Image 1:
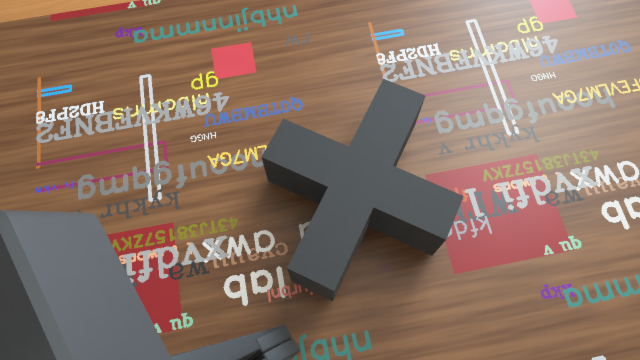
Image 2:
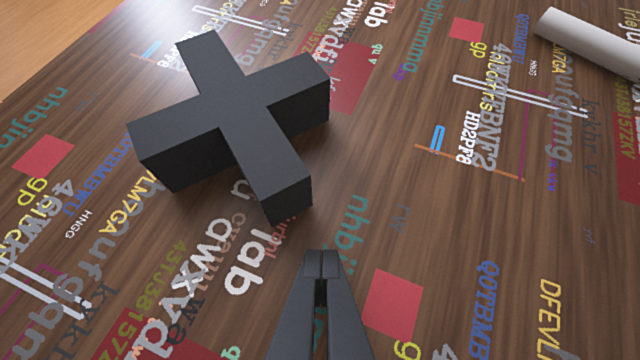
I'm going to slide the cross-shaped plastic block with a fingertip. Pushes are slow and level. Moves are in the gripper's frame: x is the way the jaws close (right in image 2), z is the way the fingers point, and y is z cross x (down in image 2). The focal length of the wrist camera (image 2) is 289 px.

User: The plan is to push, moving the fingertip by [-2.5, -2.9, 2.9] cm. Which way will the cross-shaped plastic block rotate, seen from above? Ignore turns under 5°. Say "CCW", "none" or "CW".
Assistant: none

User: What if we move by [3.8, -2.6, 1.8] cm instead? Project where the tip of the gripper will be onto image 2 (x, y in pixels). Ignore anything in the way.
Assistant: [408, 189]

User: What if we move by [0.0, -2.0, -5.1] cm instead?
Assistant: [320, 317]
